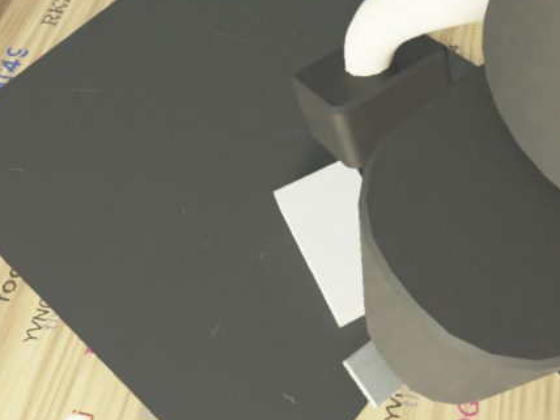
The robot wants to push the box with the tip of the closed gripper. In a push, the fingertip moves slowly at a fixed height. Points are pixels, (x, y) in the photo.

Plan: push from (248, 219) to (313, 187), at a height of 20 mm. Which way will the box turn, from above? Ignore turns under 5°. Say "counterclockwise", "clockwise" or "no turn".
clockwise
